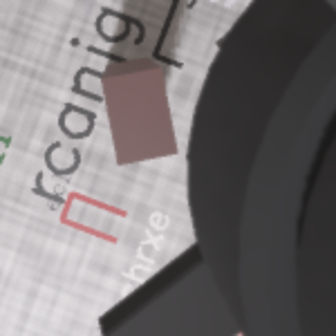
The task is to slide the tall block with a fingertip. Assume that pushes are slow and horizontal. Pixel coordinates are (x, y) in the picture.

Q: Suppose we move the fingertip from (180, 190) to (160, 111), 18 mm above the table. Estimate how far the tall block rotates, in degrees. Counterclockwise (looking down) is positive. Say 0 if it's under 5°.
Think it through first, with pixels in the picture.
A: In the picture, it goes mostly up.
The center of mass is at (135, 100). Projected to the push's height, it's at (133, 93).
The push's line passes right of the center of mass.
Pushing up, right of the center of mass, turns it counterclockwise.
Answer: 10
